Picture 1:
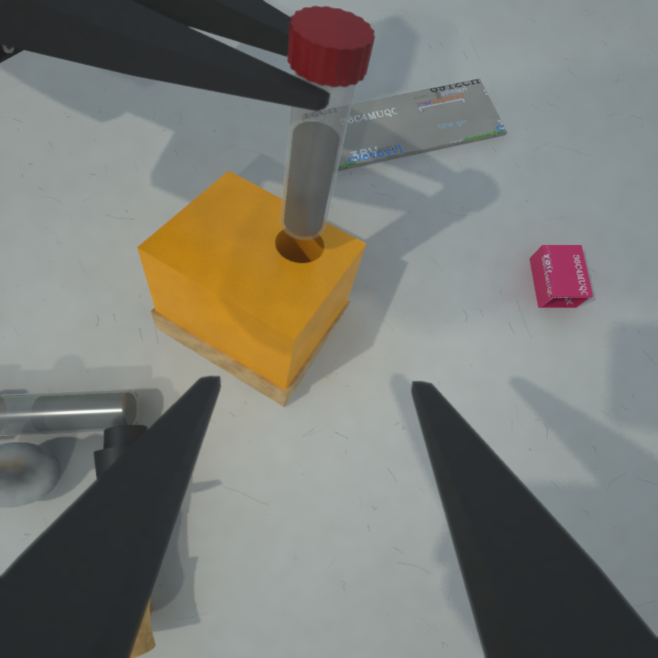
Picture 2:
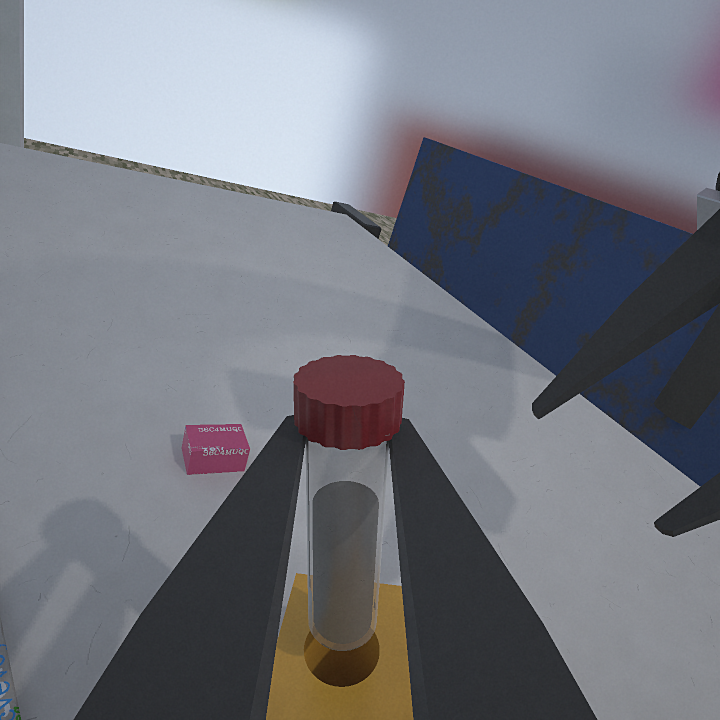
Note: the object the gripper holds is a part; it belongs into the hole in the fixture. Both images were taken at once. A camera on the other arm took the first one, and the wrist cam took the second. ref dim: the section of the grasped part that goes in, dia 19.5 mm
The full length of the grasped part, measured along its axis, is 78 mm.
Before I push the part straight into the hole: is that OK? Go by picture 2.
Yes. It's lined up and straight, so slide it straight in.
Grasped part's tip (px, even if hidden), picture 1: (302, 225)
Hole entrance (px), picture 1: (299, 244)
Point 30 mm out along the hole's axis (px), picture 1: (307, 192)
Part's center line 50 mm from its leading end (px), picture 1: (319, 117)
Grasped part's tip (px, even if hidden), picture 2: (342, 620)
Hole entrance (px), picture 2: (341, 648)
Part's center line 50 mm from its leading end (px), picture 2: (346, 480)
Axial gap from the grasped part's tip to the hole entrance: 11.9 mm
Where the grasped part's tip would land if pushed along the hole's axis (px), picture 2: (341, 648)
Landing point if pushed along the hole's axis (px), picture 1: (299, 244)
